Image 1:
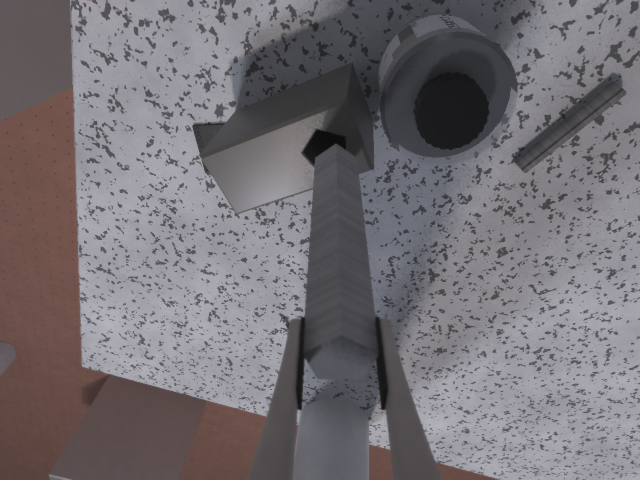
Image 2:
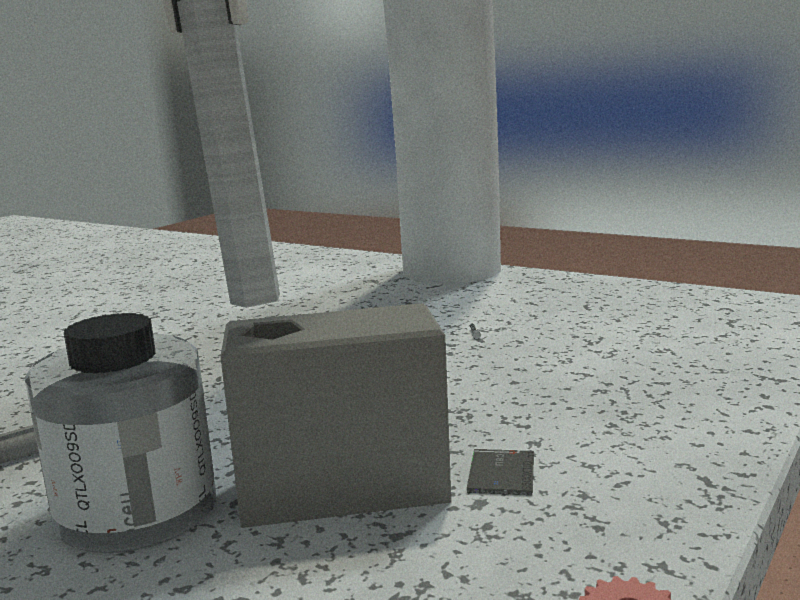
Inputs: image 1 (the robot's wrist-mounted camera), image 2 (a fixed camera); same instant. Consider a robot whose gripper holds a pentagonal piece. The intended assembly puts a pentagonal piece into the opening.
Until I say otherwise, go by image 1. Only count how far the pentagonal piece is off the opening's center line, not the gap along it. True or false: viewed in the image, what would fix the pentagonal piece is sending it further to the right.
False

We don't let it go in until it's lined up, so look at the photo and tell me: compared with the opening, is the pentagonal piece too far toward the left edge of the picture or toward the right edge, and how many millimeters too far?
Toward the right edge, 5.1 mm

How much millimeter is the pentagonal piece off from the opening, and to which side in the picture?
5.1 mm to the right

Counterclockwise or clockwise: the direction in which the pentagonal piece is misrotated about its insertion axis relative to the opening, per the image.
clockwise

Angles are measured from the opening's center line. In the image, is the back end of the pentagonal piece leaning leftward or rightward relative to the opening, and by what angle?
Rightward, 4.9°
